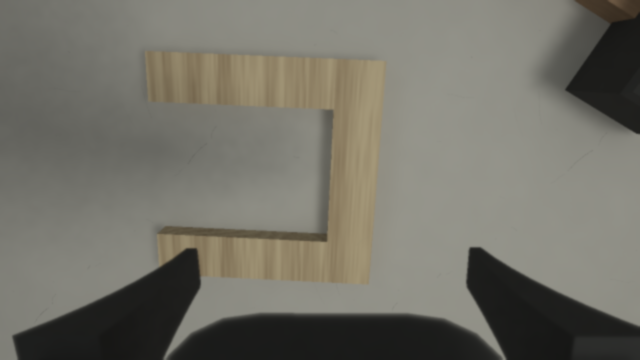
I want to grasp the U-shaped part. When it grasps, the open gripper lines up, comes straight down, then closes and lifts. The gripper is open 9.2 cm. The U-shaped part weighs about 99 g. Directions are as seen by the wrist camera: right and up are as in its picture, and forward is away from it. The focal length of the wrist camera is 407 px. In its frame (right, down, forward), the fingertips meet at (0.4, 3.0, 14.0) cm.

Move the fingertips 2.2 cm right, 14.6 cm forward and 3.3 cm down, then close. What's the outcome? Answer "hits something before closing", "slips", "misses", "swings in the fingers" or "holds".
hits something before closing

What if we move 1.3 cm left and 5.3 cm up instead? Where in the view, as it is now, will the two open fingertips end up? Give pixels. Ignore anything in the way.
(160, 113) and (427, 110)

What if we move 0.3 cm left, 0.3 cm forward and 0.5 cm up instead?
(192, 252) and (455, 251)
